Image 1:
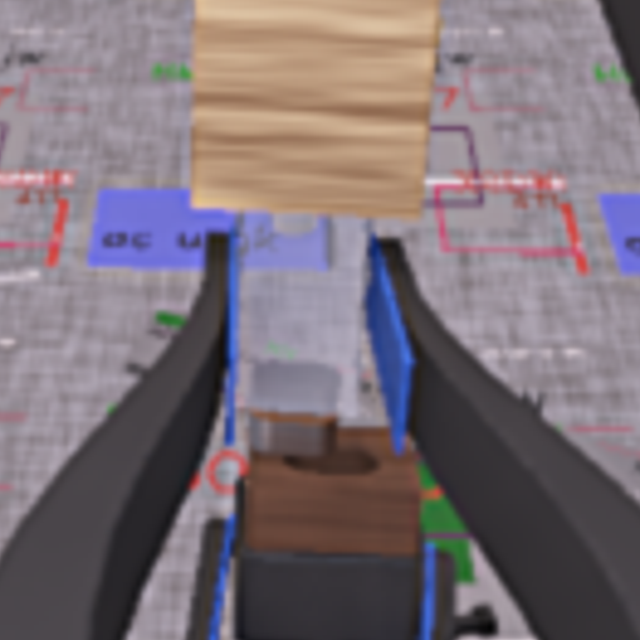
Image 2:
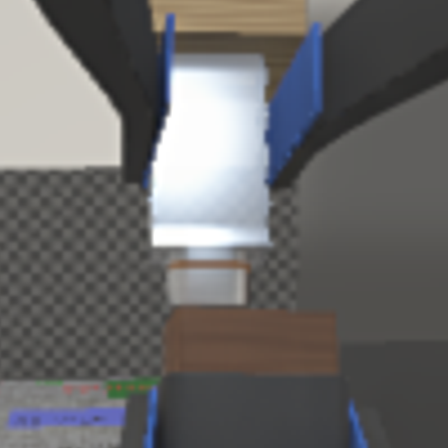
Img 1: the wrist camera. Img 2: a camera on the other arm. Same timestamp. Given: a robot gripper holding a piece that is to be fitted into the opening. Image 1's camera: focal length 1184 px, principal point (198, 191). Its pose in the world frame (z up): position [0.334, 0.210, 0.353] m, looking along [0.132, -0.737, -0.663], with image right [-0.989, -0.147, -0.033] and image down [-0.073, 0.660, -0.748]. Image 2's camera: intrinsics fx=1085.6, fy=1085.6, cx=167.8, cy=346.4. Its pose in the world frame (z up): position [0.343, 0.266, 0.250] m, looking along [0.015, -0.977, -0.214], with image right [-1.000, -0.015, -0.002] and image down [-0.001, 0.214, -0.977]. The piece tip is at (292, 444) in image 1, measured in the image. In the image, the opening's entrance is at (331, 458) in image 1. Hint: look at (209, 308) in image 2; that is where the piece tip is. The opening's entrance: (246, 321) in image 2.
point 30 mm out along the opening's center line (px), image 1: (346, 253)
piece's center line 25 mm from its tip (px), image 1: (301, 272)
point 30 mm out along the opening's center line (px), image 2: (244, 121)
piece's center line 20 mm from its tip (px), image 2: (207, 175)
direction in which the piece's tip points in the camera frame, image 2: [0.00, 0.98, -0.20]
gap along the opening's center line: 1.8 mm
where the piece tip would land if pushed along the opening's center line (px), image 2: (209, 320)
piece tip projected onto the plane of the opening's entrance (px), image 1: (291, 456)
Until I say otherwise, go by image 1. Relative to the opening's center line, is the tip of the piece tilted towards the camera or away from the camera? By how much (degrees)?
2 degrees towards
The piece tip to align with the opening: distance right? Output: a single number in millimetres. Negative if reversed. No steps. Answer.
+5.4
